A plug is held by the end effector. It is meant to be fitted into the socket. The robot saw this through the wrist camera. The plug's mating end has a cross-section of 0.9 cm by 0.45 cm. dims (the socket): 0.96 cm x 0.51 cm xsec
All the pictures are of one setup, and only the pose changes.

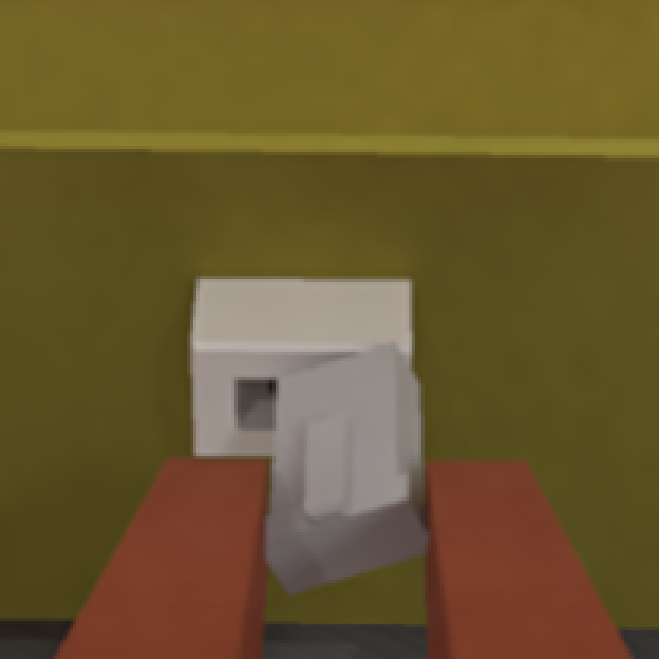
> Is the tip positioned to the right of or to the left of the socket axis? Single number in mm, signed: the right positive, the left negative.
+3.3
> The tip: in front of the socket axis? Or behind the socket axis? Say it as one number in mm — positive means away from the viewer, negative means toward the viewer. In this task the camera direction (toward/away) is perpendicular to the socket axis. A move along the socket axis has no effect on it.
-3.7
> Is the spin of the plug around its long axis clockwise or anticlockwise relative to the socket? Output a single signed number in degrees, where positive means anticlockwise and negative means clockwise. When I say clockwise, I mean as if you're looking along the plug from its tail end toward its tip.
+24

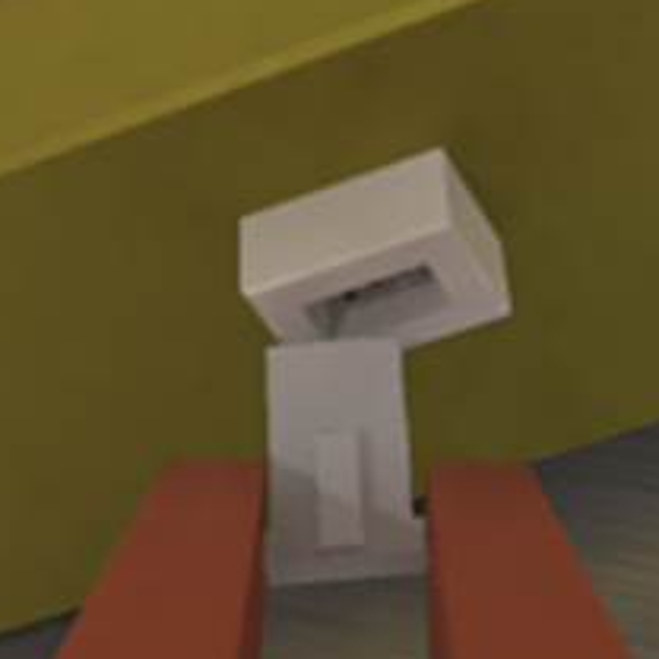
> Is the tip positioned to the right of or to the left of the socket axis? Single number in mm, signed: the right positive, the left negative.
-3.2
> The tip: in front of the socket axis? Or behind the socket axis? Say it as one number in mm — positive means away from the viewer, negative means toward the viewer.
+1.9
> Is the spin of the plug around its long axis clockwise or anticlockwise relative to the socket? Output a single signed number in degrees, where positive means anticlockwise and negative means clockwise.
-19

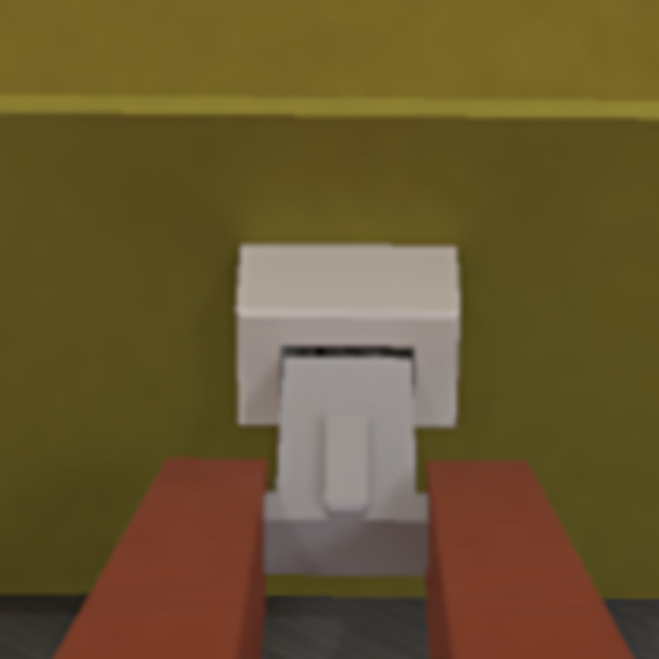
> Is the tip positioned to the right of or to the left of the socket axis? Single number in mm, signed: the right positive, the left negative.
0.0
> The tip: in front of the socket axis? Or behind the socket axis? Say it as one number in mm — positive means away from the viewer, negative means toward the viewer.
0.0
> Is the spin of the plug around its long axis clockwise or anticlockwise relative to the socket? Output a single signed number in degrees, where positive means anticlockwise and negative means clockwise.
0

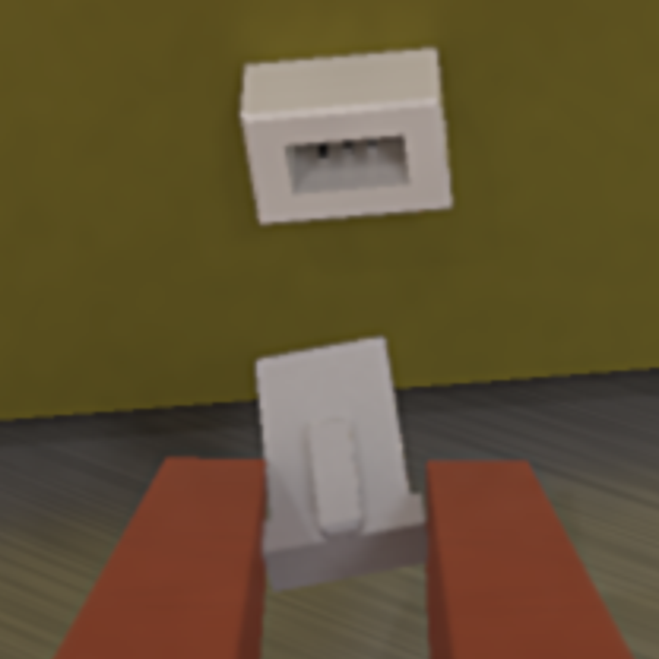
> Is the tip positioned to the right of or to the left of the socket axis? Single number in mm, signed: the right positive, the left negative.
-1.5
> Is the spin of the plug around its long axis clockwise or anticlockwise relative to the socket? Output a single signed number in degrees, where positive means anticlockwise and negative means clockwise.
+1
